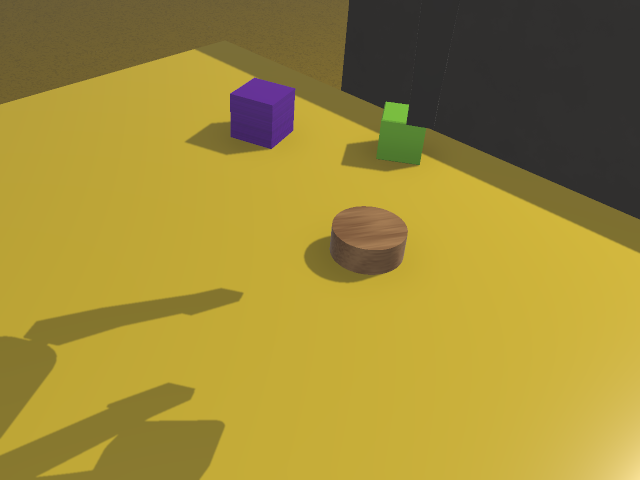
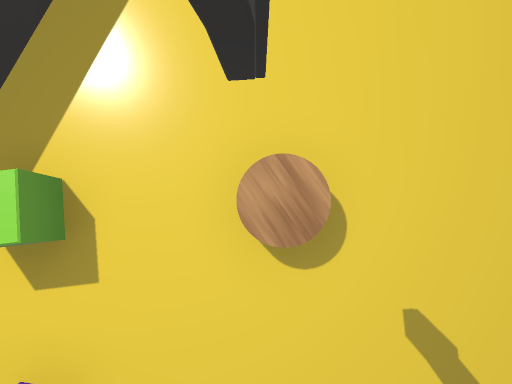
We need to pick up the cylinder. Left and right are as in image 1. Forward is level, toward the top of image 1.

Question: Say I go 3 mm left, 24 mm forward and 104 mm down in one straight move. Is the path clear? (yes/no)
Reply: yes
